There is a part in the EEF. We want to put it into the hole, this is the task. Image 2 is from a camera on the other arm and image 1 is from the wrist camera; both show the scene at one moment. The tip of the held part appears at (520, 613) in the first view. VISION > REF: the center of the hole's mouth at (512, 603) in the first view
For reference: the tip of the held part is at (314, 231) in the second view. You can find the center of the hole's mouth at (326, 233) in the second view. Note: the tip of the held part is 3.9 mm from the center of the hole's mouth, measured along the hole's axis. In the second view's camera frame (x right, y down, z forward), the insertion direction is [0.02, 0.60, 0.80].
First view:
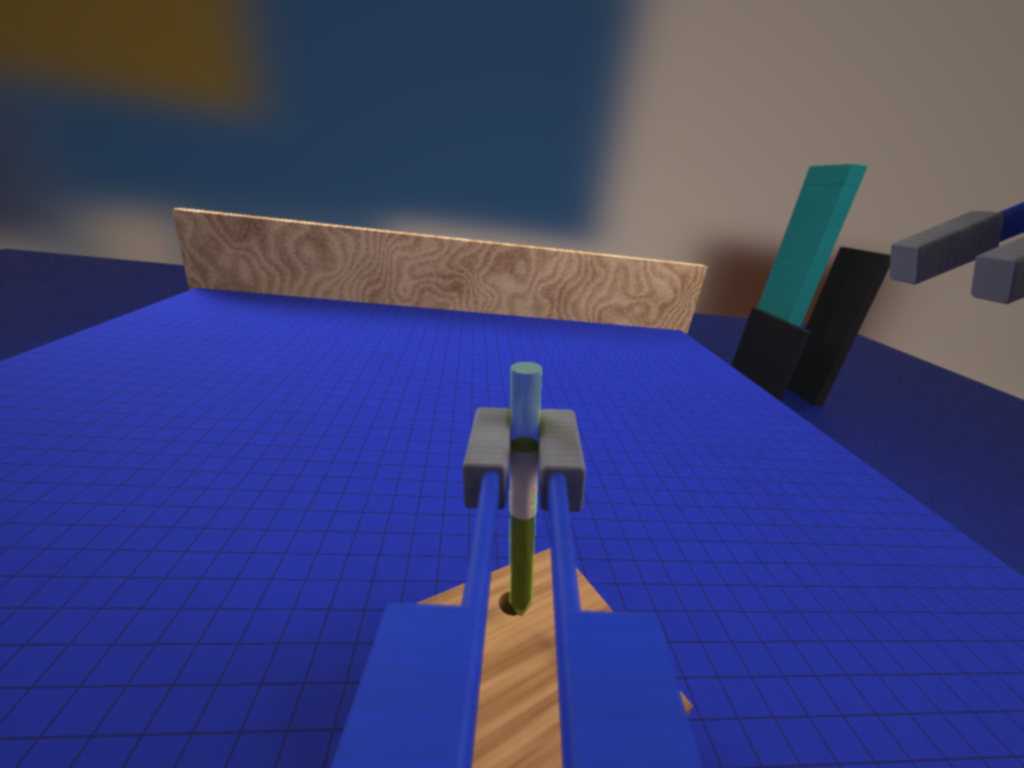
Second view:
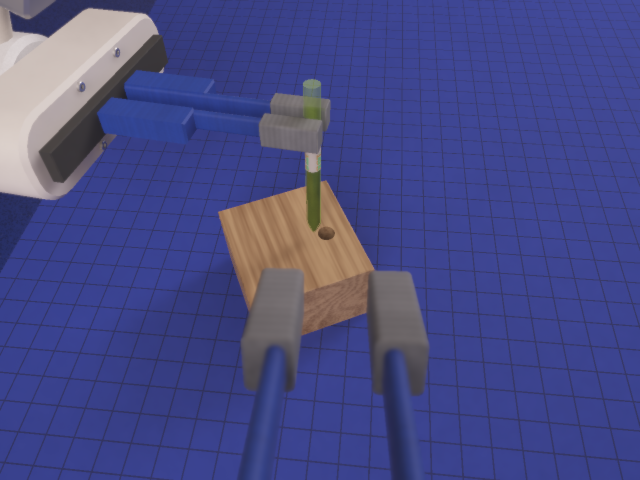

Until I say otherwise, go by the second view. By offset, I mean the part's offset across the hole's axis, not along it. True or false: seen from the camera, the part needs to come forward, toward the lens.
False
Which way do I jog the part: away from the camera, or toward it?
away
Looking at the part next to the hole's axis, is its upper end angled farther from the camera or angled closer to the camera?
Farther
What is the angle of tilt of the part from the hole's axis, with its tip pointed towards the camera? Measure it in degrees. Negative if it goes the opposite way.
6
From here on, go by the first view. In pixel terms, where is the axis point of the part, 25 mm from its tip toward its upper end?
(521, 562)
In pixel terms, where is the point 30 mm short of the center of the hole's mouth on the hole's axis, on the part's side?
(521, 544)
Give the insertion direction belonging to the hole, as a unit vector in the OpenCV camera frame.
[-0.11, 0.90, 0.42]
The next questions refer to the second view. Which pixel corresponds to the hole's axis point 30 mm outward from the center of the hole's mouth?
(325, 199)
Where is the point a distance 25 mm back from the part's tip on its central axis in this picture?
(313, 199)
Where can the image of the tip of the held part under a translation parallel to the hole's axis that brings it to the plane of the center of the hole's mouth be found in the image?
(314, 235)
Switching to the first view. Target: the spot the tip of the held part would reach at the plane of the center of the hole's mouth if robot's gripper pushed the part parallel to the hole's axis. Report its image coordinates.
(519, 620)
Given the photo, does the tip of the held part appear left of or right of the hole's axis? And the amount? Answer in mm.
3.7 mm right
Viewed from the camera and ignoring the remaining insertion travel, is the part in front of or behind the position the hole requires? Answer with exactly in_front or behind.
in_front
